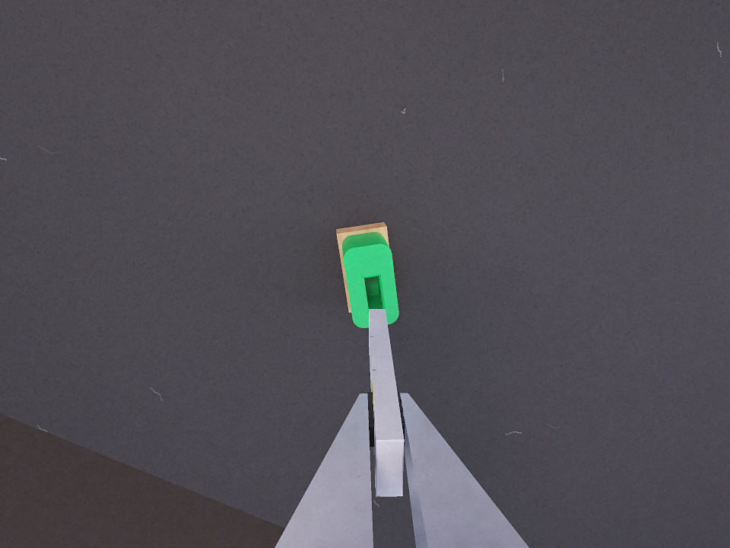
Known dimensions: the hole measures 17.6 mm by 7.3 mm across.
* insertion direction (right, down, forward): [-0.08, -0.31, 0.95]
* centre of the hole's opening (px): [374, 294]
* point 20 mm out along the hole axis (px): [378, 309]
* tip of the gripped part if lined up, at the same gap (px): [383, 328]
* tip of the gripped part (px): [376, 327]
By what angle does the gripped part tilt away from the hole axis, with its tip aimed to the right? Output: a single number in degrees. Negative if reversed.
4
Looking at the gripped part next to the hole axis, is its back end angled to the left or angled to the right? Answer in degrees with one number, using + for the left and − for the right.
4
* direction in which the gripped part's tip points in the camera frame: [-0.02, -0.33, 0.94]
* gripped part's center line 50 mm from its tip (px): [383, 399]
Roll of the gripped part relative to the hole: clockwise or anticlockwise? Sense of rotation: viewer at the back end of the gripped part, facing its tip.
clockwise
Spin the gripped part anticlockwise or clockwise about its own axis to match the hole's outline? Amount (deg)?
anticlockwise, 7 degrees
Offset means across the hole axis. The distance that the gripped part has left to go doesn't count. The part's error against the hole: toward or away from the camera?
Toward
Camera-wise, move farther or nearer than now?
Farther
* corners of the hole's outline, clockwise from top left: [364, 278], [379, 276], [383, 309], [369, 312]
